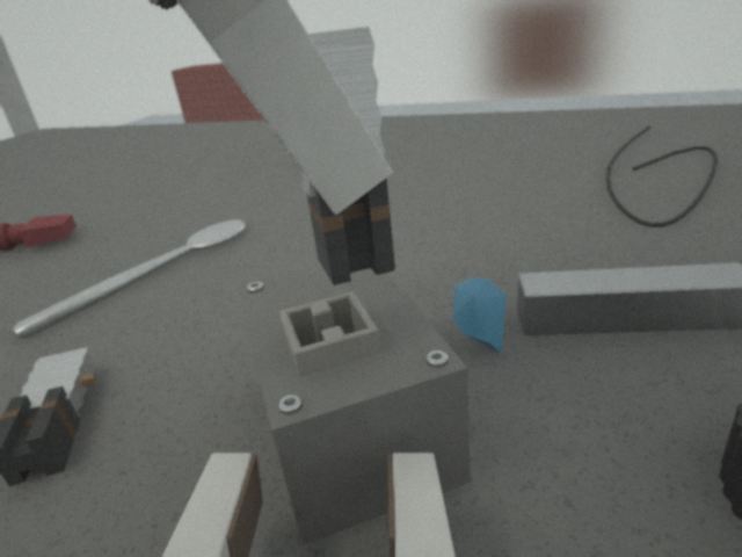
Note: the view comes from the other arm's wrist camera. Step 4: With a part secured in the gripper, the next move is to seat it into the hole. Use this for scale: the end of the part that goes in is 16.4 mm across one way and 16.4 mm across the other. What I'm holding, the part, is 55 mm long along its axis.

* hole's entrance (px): x=326, y=319
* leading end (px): x=355, y=266
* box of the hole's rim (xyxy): [288, 297, 366, 344]
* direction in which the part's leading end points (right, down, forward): [0.11, 0.89, 0.45]
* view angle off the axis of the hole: 58°
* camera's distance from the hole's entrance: 13.9 cm
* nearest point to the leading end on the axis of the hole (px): x=318, y=275
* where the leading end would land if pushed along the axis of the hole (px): x=361, y=309

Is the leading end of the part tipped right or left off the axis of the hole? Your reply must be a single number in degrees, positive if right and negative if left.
0

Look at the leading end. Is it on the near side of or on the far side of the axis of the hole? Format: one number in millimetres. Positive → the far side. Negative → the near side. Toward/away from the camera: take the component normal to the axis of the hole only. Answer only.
2.0

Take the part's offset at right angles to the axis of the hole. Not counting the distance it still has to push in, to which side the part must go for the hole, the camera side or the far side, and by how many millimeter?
To the camera side, 2.0 mm.

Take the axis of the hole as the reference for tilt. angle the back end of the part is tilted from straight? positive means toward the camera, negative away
-2°

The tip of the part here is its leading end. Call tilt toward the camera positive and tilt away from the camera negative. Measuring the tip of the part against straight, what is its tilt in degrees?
+2°

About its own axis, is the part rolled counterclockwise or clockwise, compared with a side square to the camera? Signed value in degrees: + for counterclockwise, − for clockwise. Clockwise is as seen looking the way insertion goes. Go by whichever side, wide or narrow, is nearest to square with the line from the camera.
13
